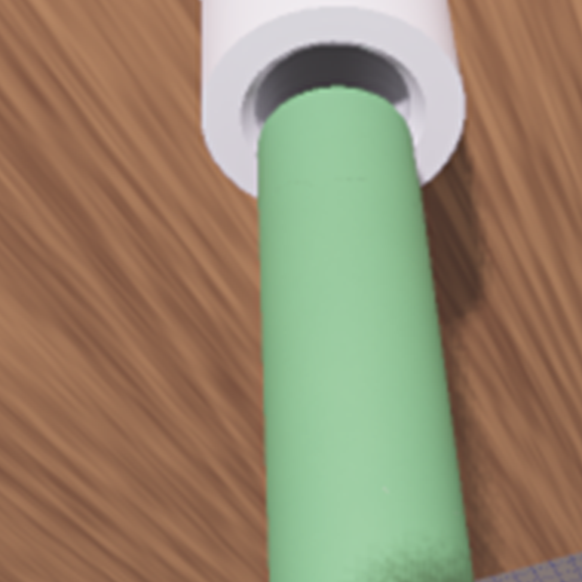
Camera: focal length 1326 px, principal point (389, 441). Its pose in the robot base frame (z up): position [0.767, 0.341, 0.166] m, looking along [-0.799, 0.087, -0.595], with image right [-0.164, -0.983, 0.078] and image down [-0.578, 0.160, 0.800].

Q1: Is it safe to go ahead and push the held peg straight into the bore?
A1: Yes. It's lined up and straight, so slide it straight in.
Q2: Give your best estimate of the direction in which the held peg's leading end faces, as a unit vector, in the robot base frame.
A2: [0.00, 0.00, -1.00]
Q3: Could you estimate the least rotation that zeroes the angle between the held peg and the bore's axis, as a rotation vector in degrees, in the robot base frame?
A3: [0, 0, 0]
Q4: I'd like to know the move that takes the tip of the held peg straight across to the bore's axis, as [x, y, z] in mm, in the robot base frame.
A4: [0.2, -0.1, 0.0]
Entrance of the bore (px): (333, 118)
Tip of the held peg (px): (335, 151)
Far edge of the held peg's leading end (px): (340, 209)
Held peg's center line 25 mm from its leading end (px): (348, 303)
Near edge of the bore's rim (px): (328, 53)
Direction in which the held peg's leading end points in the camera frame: [-0.08, -0.80, 0.60]
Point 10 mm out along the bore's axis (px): (338, 173)
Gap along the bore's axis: 6 mm
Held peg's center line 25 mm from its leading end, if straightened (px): (347, 303)
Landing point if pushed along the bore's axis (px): (332, 119)
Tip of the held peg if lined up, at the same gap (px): (336, 150)
